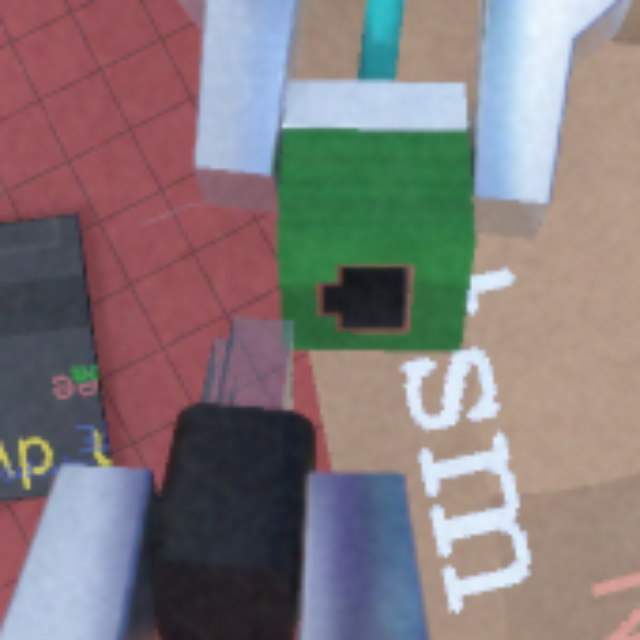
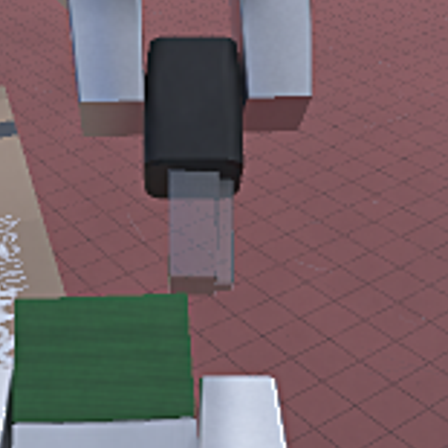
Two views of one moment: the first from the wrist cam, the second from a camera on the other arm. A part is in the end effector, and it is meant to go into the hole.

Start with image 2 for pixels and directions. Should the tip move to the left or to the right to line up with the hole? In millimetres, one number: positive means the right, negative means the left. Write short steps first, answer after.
Tip at [192, 287], hole at [105, 332]
Gap along the axis ≈ 6.8 mm
Pushed straight in, it lands at [196, 332]
Its miss has a component of 90.7 px to the right
Scale that way ≈ 7.56 px/mm
Offset = 90.7 / 7.56 = 12.0 mm
Answer: -12.0
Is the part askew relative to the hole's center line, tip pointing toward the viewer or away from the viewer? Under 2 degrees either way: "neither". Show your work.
Tip at [192, 287]
30 mm back along its center line: [192, 85]
If it were straight, that would be at [180, 110]
The difference has a component of 29.4 px toward the viewer
At about 4.08 px/mm, that's 29.4 / 4.08 = 7.2 mm
Its rear end leans asin(7.2 / 30) = 14° that way, so its tip points away from the viewer
Answer: away
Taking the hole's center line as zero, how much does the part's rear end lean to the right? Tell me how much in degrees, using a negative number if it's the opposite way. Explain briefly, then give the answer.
Tip at [192, 287]
30 mm back along its center line: [192, 85]
If it were straight, that would be at [180, 110]
The difference has a component of 11.4 px to the right
At about 6.64 px/mm, that's 11.4 / 6.64 = 1.7 mm
Its rear end leans asin(1.7 / 30) = 3° that way, so its tip points to the left
Answer: +3
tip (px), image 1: [264, 356]
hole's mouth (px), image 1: [374, 299]
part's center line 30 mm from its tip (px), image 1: [228, 575]
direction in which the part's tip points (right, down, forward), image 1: [0.07, -0.52, 0.85]
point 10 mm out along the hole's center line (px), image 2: [103, 265]
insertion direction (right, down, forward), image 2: [0.06, 0.78, -0.63]
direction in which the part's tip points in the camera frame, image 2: [0.00, 0.91, -0.43]
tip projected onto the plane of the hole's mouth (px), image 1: [267, 305]
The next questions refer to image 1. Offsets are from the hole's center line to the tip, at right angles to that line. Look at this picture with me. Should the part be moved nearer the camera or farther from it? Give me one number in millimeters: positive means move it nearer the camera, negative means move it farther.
+1.7 mm
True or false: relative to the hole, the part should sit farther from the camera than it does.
False
